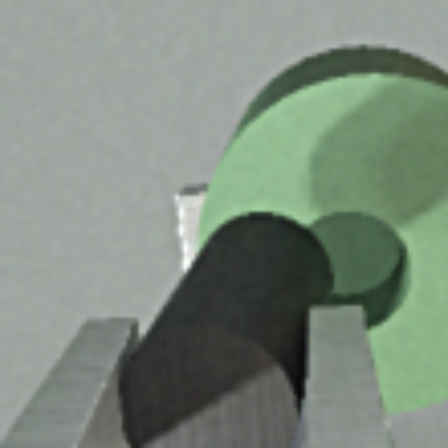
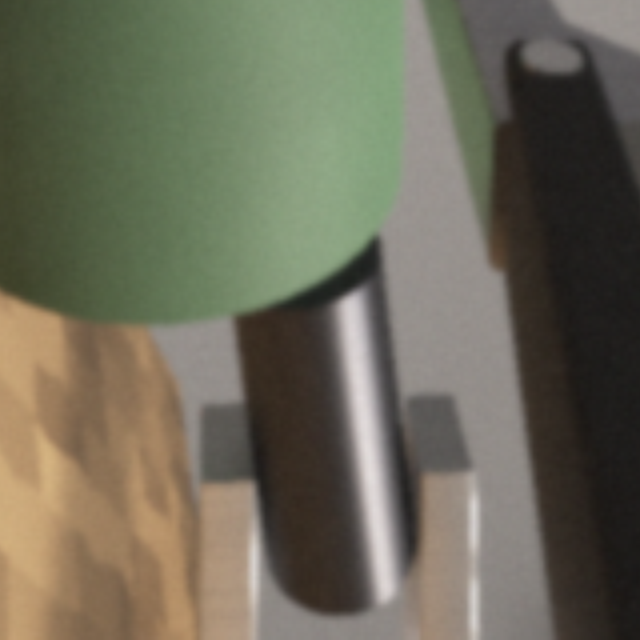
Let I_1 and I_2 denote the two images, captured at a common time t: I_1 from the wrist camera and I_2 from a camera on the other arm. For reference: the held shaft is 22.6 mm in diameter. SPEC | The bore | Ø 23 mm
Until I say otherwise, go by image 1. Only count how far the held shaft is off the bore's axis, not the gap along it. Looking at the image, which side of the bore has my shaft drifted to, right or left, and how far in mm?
Left, 14 mm

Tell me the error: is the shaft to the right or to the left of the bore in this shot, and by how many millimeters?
To the left, 14 millimeters

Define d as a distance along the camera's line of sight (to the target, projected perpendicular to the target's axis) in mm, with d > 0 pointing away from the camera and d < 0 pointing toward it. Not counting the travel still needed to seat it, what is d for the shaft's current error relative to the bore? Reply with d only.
-4

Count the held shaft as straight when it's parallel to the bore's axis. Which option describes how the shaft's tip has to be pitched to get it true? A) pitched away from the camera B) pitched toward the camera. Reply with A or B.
A

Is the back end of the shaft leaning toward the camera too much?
No

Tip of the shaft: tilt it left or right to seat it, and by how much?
Left by 6°

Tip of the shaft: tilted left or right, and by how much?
Right by 6°
